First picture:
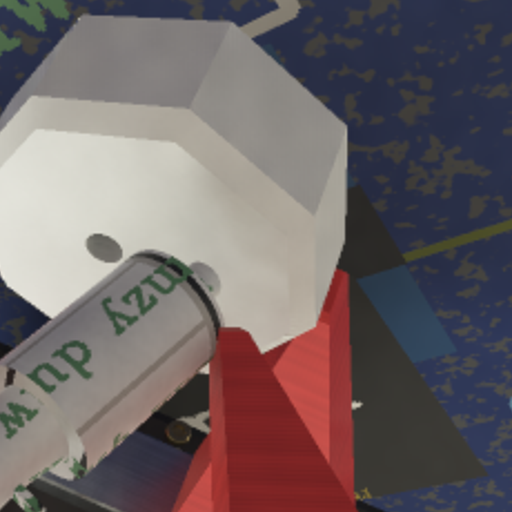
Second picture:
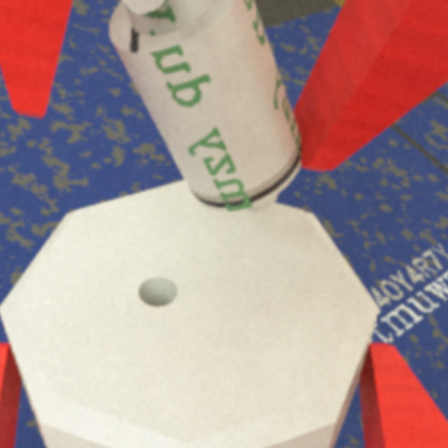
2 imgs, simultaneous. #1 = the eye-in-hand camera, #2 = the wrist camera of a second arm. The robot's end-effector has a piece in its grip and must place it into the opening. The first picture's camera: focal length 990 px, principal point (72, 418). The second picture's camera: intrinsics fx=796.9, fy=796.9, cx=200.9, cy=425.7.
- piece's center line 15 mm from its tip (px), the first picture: (104, 364)
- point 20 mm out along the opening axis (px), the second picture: (147, 142)
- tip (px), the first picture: (205, 279)
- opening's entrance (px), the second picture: (158, 291)
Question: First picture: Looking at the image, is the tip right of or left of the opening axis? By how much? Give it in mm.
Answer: 11.1 mm right
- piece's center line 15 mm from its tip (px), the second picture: (212, 89)
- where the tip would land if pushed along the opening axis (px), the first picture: (221, 240)
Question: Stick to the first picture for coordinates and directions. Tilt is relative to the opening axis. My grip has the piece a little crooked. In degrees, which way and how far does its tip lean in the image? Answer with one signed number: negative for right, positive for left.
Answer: -21°
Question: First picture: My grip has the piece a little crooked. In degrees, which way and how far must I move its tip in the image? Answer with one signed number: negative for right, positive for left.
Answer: 21°
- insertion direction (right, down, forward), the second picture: [0.00, 0.54, 0.84]
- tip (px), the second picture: (260, 198)
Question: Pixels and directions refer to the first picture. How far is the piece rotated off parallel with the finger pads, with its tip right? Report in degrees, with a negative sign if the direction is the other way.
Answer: 41
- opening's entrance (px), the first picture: (104, 248)
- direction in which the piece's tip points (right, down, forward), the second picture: [0.37, 0.48, 0.80]
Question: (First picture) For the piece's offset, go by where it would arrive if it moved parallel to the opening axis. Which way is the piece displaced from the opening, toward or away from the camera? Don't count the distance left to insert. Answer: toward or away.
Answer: toward
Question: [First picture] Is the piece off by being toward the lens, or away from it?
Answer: Toward the lens, 9.3 mm.
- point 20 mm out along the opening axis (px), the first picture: (33, 387)
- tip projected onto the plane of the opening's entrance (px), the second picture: (257, 235)
